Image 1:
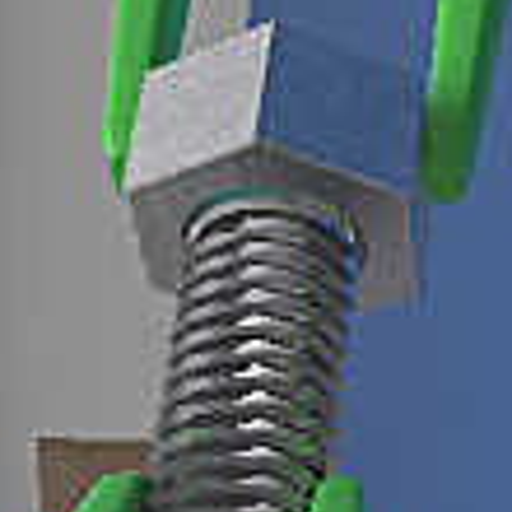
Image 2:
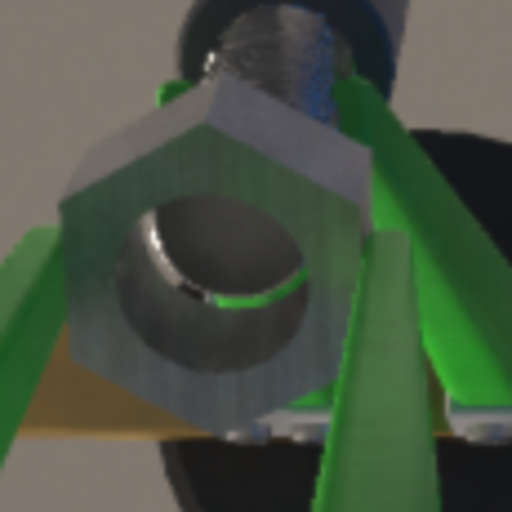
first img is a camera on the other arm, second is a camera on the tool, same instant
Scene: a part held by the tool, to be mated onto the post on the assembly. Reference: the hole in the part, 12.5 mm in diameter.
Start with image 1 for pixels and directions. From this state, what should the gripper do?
It's lined up and straight, so slide it straight on.
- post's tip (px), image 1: (274, 246)
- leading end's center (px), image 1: (274, 245)
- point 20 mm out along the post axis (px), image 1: (308, 24)
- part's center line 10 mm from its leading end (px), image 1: (292, 129)
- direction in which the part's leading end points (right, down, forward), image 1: [-0.06, 0.80, -0.60]
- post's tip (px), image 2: (232, 223)
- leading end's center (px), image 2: (232, 224)
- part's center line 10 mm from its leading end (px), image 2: (212, 283)
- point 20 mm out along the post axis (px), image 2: (190, 349)
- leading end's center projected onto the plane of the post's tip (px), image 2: (232, 223)
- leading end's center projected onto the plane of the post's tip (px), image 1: (274, 246)
